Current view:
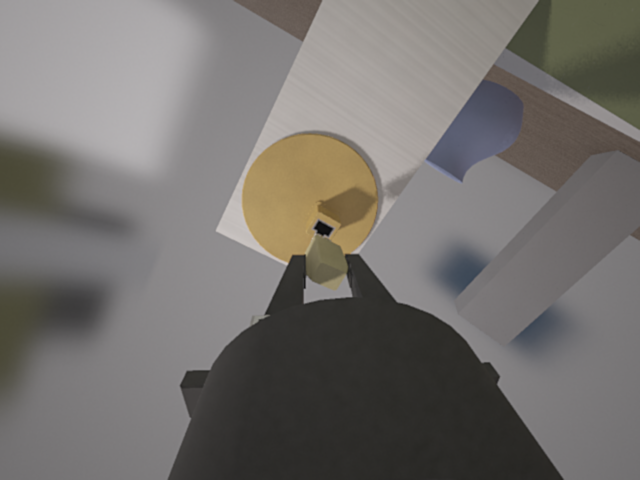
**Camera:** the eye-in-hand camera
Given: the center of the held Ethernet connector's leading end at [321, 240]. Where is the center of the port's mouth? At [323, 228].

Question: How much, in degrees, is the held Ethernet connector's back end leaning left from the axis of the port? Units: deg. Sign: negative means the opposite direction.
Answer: -2
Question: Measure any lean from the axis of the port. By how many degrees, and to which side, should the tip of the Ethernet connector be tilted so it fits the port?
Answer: 2° to the right
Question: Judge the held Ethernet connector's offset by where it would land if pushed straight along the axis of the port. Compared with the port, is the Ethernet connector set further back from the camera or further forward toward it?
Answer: Further back
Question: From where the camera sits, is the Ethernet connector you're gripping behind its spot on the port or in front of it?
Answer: Behind
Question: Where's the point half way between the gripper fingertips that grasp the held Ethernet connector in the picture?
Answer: [325, 259]
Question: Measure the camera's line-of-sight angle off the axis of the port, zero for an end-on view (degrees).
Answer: 21
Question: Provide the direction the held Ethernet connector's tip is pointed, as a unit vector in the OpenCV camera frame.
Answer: [-0.07, -0.40, 0.91]
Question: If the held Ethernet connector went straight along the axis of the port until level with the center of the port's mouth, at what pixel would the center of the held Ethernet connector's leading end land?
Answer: [320, 233]
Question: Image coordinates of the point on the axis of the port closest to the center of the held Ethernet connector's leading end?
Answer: [324, 235]
